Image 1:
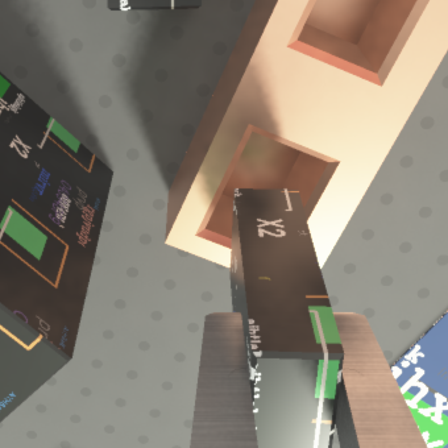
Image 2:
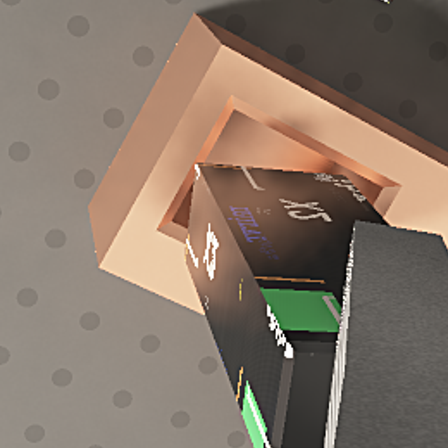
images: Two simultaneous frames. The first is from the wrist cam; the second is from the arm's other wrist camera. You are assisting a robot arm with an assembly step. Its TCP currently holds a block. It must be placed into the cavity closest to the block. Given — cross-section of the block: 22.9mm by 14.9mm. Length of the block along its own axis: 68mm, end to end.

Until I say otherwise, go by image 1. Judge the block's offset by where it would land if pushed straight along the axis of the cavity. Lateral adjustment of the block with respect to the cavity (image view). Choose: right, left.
Right
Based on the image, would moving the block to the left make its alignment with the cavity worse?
Yes
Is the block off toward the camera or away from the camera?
away from the camera
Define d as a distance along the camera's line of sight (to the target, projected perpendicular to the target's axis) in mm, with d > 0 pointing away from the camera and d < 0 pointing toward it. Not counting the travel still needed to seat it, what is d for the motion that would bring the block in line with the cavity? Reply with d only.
-4.3
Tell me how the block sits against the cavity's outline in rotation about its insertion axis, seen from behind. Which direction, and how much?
Counterclockwise, 22 degrees
